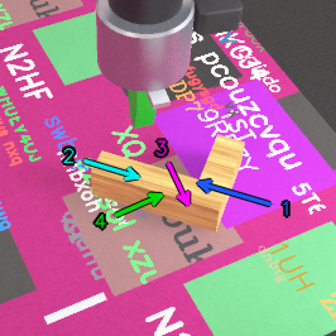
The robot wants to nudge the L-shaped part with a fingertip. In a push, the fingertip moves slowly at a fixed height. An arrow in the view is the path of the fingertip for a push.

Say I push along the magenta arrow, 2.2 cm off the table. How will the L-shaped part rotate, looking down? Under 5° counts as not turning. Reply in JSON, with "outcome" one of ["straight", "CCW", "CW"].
{"outcome": "CCW"}
